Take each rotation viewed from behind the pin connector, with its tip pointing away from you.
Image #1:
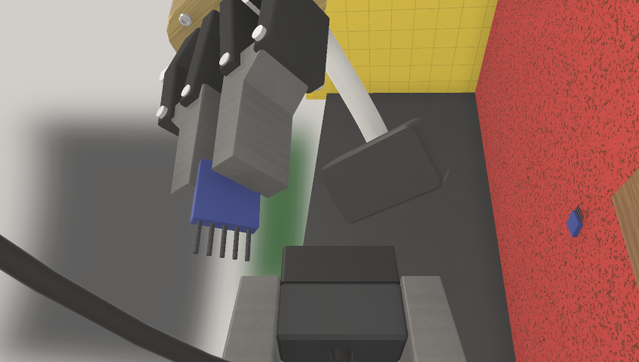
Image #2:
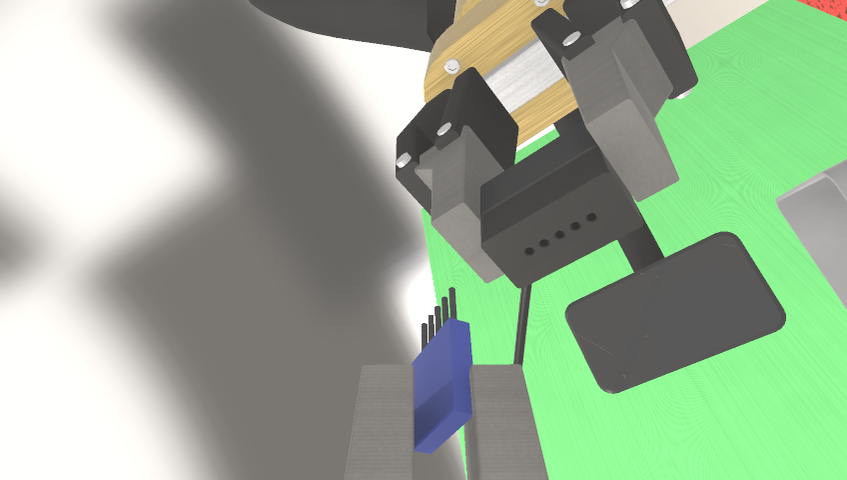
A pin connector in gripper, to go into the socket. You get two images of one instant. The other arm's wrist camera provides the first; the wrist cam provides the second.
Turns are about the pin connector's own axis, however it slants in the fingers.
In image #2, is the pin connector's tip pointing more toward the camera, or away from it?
away

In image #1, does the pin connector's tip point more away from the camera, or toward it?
toward

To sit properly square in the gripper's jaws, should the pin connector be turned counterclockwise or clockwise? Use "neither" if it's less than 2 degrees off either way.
counterclockwise
